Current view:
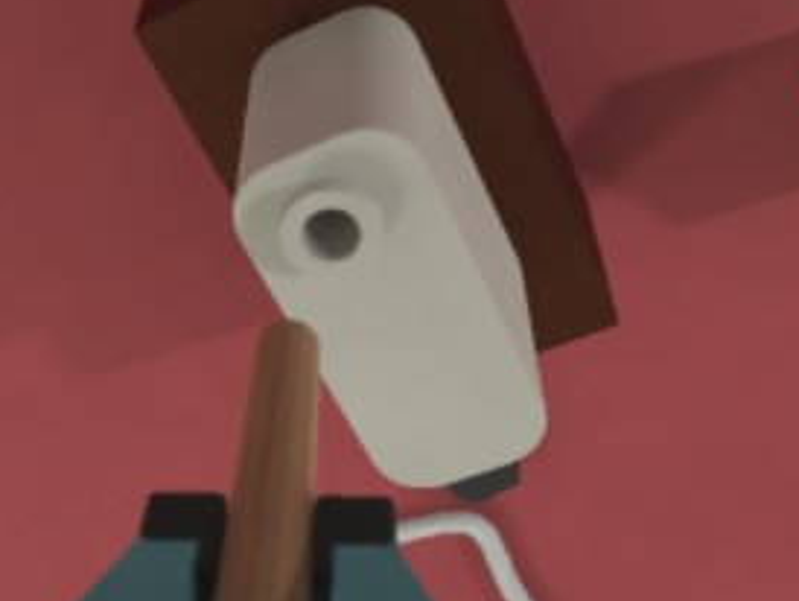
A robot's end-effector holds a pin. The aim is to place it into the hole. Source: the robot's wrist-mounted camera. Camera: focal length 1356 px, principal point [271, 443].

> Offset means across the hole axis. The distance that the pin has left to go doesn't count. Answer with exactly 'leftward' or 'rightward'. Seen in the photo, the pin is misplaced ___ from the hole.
leftward
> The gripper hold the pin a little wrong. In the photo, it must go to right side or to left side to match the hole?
Right side
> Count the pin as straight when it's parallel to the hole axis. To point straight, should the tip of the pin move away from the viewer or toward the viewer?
toward
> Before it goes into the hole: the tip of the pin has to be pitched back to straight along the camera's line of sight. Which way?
Toward the lens
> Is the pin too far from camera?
No
